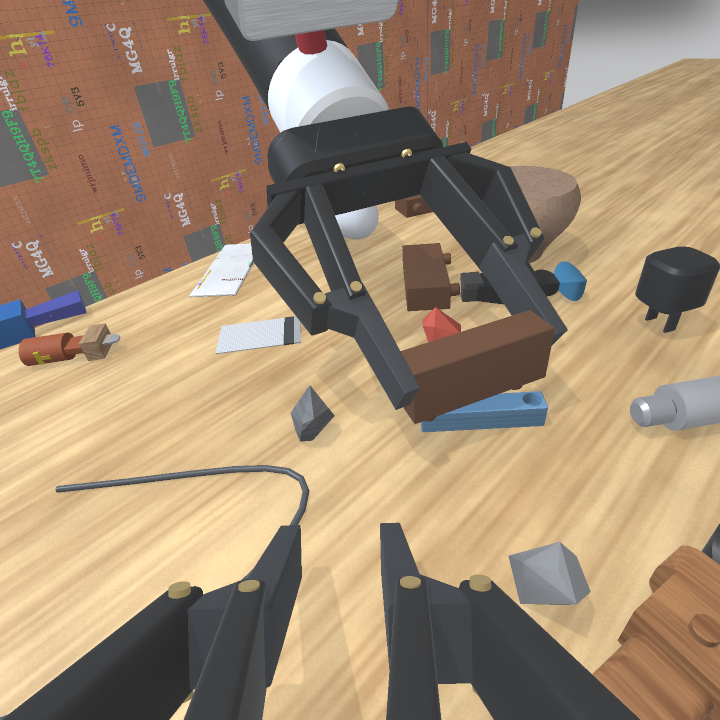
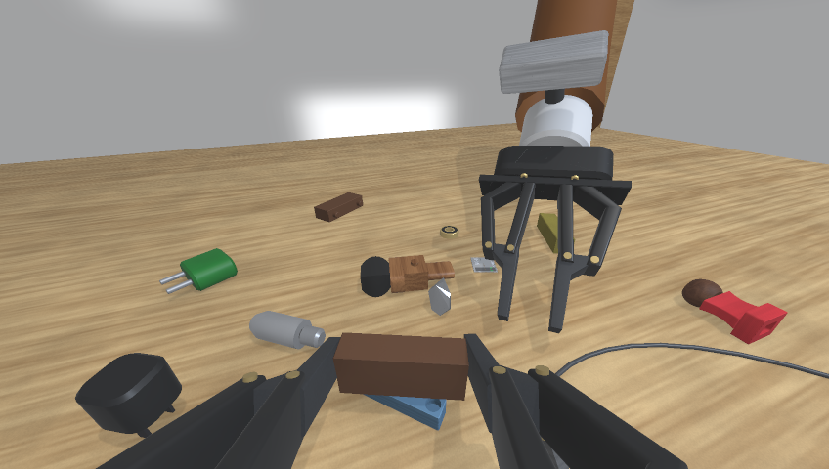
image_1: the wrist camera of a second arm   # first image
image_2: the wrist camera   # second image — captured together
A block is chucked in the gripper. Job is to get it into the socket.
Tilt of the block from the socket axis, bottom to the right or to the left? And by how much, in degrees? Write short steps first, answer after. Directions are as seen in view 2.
Bottom at (403, 390)
30 mm back along its center line: (401, 350)
If it were straight, that would be at (400, 351)
The difference has a component of 0.9 px to the right
At about 2.12 px/mm, that's 0.9 / 2.12 = 0.4 mm
Its tail end leans asin(0.4 / 30) = 1° that way, so its bottom points to the left
=> Left, 1 deg
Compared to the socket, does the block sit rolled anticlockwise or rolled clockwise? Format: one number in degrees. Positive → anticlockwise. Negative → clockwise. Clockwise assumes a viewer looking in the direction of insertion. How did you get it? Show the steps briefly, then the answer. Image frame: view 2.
Across its bottom, its midline runs from (356, 387) to (451, 393)
Matched to the socket, that would run from (363, 372) to (448, 410)
So it's rolled about 22° anticlockwise
=> 22
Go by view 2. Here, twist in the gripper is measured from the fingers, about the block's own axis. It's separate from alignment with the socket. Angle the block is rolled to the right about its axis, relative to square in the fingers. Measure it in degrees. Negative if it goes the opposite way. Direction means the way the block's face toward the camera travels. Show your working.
Across its bottom, its midline runs from (356, 387) to (451, 393)
Square in the fingers, that would run from (355, 390) to (450, 389)
So it's rolled about 4° to the left
=> -4
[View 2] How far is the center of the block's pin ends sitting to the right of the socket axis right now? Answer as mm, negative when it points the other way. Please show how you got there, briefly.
Bottom at (403, 390), socket at (396, 387)
Gap along the axis ≈ 1.1 mm
Pushed straight in, it lands at (403, 391)
Its miss has a component of 6.7 px to the right
Scale that way ≈ 1.9 px/mm
Offset = 6.7 / 1.9 = 3.5 mm
=> 3.5
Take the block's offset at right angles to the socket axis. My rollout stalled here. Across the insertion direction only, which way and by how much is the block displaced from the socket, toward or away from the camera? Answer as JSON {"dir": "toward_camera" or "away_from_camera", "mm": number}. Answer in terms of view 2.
{"dir": "toward_camera", "mm": 2.8}
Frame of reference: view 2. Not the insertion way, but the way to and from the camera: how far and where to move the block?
2.8 mm farther from the camera
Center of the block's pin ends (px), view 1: (471, 400)
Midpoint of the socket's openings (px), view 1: (482, 402)
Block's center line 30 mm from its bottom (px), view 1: (475, 344)
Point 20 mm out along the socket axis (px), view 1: (485, 365)
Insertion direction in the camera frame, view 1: [0.09, 0.79, 0.61]
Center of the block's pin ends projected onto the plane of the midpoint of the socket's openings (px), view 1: (471, 402)
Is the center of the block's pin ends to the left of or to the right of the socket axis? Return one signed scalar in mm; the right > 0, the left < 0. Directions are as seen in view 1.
-4.5
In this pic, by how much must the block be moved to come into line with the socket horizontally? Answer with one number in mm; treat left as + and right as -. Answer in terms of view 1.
-4.5 mm
